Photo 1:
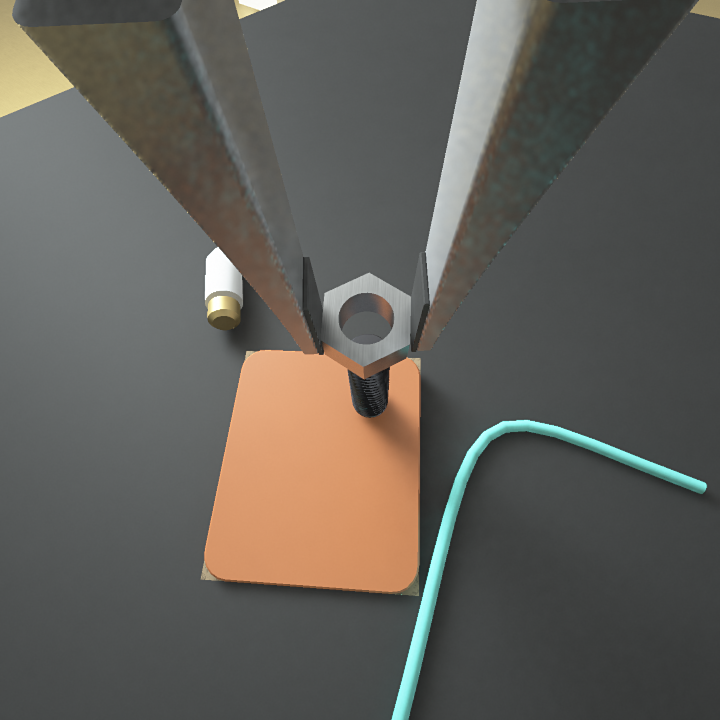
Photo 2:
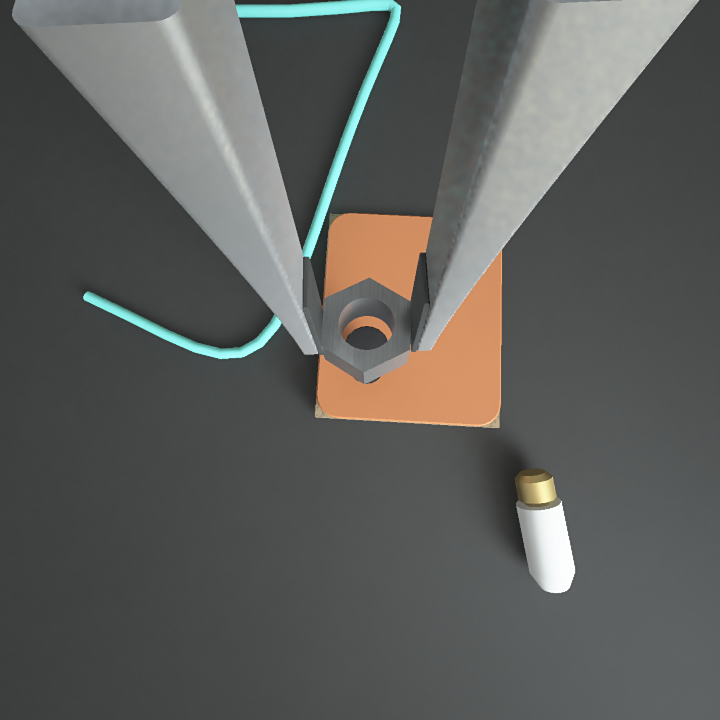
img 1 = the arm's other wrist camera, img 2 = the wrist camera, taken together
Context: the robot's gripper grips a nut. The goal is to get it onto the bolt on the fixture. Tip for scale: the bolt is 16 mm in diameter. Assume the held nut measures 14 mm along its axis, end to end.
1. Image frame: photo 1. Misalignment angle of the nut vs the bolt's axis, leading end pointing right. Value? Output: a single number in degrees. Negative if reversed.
0

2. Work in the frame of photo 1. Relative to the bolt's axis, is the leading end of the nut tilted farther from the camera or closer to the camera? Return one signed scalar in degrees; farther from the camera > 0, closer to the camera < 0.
9

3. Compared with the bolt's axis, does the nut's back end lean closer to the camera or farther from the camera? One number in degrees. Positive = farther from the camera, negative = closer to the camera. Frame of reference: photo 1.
-9
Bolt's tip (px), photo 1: (367, 352)
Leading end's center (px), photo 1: (366, 334)
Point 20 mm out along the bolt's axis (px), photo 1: (366, 322)
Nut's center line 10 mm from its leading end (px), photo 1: (366, 322)
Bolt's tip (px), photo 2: (367, 347)
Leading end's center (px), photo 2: (367, 339)
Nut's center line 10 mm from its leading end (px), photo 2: (366, 327)
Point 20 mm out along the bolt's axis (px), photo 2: (367, 335)
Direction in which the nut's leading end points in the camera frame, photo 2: [0.03, 0.30, 0.95]
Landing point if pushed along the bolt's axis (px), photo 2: (367, 347)
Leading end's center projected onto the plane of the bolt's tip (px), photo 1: (367, 352)
